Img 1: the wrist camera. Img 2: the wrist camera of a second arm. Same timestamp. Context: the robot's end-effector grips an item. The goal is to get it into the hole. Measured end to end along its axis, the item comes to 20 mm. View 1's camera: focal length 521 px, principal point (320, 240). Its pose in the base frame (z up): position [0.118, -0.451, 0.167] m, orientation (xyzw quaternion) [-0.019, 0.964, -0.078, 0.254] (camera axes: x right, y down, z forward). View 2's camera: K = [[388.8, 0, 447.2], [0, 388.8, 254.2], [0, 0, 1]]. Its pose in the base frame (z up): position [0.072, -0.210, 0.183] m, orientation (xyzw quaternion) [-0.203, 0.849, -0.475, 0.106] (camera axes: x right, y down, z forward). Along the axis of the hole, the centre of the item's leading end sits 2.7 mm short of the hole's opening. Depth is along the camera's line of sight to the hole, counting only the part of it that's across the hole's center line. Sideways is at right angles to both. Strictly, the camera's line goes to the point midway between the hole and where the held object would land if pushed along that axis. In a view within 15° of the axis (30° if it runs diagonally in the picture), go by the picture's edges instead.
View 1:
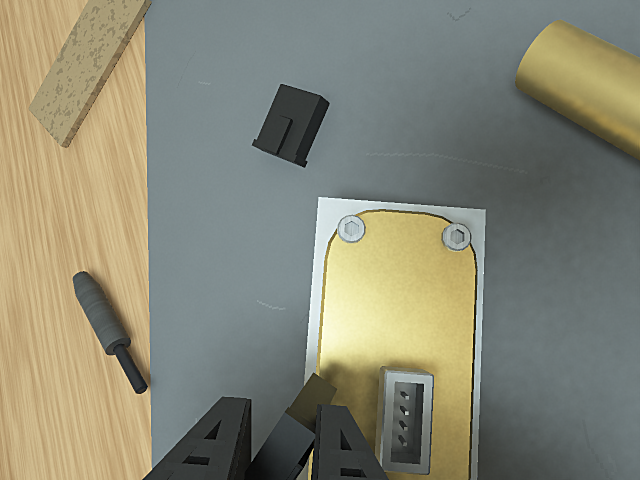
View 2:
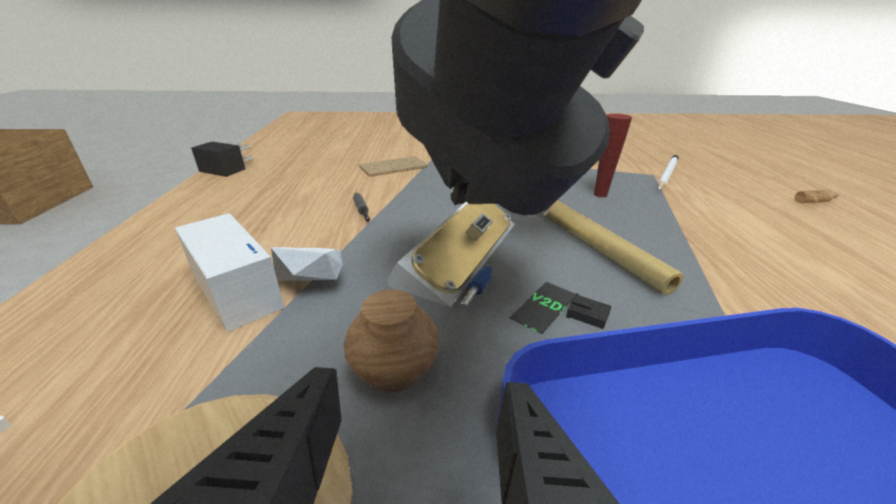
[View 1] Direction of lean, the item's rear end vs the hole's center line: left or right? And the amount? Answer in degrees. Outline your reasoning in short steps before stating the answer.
Leading end at (305, 410)
10 mm back along its center line: (291, 434)
If it were straight, that would be at (304, 420)
The difference has a component of 13.2 px left
At about 5.74 px/mm, that's 13.2 / 5.74 = 2.3 mm
Its rear end leans asin(2.3 / 10) = 13° that way, so its leading end points right
Answer: left, 13°

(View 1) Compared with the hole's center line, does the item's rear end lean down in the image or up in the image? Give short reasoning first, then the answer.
Leading end at (305, 410)
10 mm back along its center line: (291, 434)
If it were straight, that would be at (304, 420)
The difference has a component of 14.4 px down in the image
At about 5.97 px/mm, that's 14.4 / 5.97 = 2.4 mm
Its rear end leans asin(2.4 / 10) = 14° that way, so its leading end points up in the image
Answer: down

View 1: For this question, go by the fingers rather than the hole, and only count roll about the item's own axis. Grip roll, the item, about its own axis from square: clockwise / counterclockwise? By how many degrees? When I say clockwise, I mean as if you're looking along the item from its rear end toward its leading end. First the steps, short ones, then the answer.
Across its leading end, its midline runs from (293, 401) to (317, 418)
Square in the fingers, that would run from (291, 407) to (319, 412)
So it's rolled about 28° clockwise
Answer: clockwise, 28°

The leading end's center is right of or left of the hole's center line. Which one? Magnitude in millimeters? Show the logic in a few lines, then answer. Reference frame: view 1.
Leading end at (305, 410), hole at (407, 422)
Gap along the axis ≈ 2.7 mm
Pushed straight in, it lands at (305, 407)
Its miss has a component of 101.4 px left
Scale that way ≈ 5.06 px/mm
Offset = 101.4 / 5.06 = 20.0 mm
Answer: left, 20.0 mm

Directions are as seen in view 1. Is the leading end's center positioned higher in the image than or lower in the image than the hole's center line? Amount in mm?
higher, 2.9 mm

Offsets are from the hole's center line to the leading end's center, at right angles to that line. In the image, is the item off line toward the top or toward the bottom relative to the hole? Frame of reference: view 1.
Toward the top

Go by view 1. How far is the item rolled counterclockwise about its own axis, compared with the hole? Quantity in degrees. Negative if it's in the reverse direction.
-29

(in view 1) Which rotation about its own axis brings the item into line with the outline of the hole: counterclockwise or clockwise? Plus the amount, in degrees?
counterclockwise, 29°
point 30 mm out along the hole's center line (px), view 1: (444, 466)
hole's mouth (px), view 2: (482, 222)
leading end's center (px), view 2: (462, 200)
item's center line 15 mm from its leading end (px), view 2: (466, 183)
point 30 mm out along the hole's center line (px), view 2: (507, 190)
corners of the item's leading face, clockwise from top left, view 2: (450, 200), (469, 194), (473, 200), (454, 205)
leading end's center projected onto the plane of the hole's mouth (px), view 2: (460, 203)
